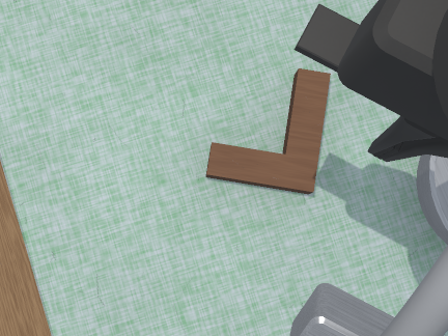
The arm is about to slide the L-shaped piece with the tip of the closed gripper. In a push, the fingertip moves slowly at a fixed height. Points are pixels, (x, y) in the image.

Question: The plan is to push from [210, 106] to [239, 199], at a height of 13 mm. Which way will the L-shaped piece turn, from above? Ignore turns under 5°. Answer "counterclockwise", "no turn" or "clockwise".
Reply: counterclockwise
